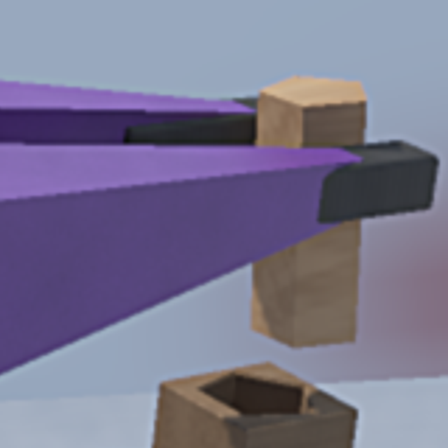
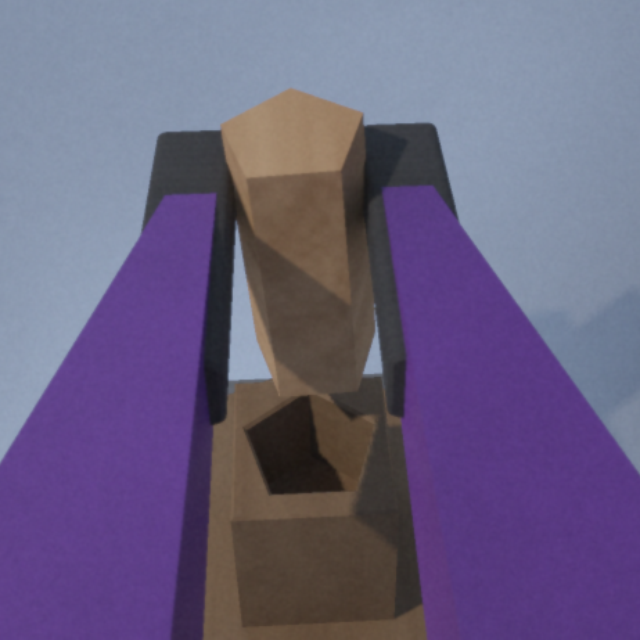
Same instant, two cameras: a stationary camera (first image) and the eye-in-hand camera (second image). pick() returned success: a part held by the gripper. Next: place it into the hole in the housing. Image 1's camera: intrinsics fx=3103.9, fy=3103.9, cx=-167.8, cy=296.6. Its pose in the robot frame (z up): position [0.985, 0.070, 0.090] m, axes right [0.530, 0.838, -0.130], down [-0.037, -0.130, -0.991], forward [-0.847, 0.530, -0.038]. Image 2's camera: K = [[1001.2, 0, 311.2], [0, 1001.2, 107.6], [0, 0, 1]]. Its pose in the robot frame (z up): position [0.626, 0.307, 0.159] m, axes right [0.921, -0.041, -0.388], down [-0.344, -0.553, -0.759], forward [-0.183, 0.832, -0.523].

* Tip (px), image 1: (306, 330)
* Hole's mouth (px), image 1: (258, 394)
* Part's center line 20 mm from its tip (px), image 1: (311, 216)
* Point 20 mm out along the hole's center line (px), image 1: (273, 282)
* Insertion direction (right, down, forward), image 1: [-0.07, 0.93, 0.35]
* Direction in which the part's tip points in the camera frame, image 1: [0.01, 0.94, 0.34]
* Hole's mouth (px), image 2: (311, 442)
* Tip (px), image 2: (316, 351)
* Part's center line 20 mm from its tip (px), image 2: (306, 256)
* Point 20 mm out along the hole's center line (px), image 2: (308, 347)
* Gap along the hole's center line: 10.9 mm
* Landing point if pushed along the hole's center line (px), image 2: (318, 400)
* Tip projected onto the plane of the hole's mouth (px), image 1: (298, 390)
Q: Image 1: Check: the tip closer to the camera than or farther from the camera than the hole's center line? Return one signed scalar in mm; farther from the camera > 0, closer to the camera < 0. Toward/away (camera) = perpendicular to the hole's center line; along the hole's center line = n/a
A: 4.2
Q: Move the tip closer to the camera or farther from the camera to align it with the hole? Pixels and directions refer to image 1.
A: Closer
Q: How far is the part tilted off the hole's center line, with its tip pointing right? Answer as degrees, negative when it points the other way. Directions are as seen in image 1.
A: 5
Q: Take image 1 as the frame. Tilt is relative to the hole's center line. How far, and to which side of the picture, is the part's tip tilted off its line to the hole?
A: 5° to the right
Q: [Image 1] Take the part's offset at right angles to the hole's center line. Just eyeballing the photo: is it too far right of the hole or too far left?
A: It's too far right.
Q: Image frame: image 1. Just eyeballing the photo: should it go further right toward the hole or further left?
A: It should go further left.
